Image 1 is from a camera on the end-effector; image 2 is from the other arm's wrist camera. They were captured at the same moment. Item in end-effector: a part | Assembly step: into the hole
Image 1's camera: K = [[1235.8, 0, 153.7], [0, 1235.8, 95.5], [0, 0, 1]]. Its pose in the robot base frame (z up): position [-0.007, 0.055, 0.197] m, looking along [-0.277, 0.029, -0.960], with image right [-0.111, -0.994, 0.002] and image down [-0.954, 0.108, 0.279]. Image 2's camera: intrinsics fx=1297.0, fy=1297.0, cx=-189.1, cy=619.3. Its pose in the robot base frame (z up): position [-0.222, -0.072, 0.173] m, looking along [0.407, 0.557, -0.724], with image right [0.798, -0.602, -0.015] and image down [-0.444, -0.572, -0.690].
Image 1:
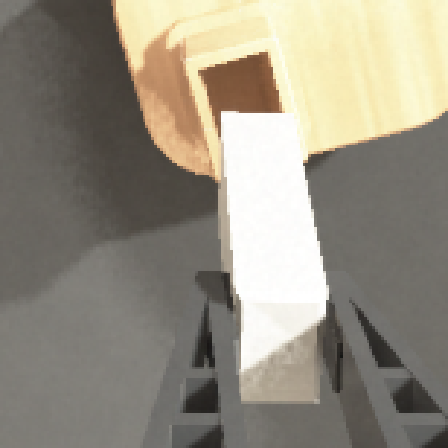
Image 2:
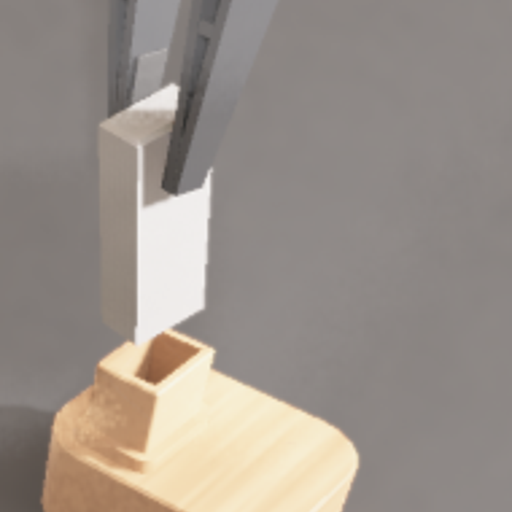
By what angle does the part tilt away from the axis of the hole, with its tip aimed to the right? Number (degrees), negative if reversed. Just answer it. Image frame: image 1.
+3
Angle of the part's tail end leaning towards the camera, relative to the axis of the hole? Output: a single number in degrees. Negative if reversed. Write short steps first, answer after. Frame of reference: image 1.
Tip at (254, 158)
30 mm back along its center line: (271, 298)
If it were straight, that would be at (277, 251)
The difference has a component of 46.9 px further from the camera
At about 8.59 px/mm, that's 46.9 / 8.59 = 5.5 mm
Its tail end leans asin(5.5 / 30) = 11° that way, so its tip points nearer to the camera
Answer: -11
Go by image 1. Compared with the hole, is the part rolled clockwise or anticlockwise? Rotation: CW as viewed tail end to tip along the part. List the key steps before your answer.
Across its tip, its midline runs from (225, 158) to (283, 159)
Matched to the hole, that would run from (226, 165) to (283, 152)
So it's rolled about 16° clockwise
Answer: Clockwise
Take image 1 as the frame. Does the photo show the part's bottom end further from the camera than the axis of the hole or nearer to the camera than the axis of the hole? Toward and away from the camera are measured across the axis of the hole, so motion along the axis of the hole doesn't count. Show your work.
Image 1: tip at (254, 158), hole at (246, 112)
Image 2: tip at (152, 318), hole at (156, 356)
Let g be the gap along the axis, d the offset away from image 1's camera, and s the offset to the right in image 1
s ≈ -0.5 mm
In image 1 it looks 6.1 mm out along the axis: 0.3 g + 0.95 d = 6.1
In image 2 it looks 6.3 mm out along the axis: 0.83 g - 0.49 d - 0.26 s = 6.3
Solving: g = 9.5 mm, d = 3.4 mm
Answer: Further
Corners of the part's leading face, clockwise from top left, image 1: (226, 115), (286, 115), (281, 201), (224, 200)
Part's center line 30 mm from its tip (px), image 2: (155, 165)
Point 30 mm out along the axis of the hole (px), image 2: (188, 202)
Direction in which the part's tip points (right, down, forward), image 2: [0.19, 0.61, 0.77]
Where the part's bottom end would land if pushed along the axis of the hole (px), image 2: (142, 363)
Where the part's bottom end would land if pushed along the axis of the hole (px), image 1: (249, 136)
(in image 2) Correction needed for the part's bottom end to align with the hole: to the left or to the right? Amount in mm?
Right, 2.0 mm
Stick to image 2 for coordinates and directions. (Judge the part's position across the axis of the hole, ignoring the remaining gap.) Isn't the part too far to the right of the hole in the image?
No
